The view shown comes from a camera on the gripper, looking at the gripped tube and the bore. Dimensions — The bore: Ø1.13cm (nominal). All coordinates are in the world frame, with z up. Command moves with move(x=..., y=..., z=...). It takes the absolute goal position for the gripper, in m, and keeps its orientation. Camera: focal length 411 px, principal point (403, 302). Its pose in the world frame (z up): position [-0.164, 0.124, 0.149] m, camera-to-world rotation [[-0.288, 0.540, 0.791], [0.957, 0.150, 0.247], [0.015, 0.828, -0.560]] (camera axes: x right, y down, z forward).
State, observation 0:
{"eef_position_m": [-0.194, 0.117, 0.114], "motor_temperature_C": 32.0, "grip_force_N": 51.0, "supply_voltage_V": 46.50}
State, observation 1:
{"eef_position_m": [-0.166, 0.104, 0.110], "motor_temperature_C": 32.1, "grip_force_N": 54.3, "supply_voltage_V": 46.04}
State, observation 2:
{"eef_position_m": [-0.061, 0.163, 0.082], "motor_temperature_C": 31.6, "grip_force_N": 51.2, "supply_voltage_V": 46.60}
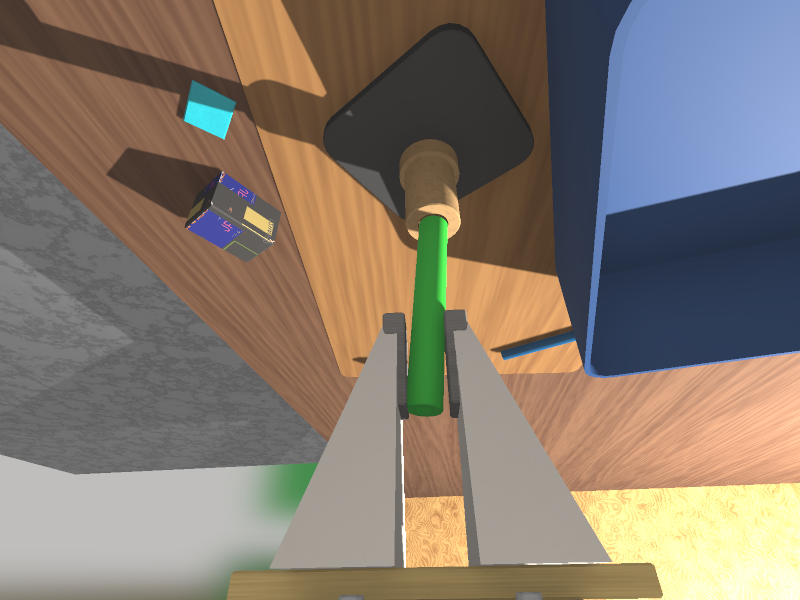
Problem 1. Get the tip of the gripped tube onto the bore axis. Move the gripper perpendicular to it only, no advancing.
move(x=-0.061, y=0.163, z=0.082)
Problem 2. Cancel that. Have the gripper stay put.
move(x=-0.061, y=0.163, z=0.082)
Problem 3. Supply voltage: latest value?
46.60 V
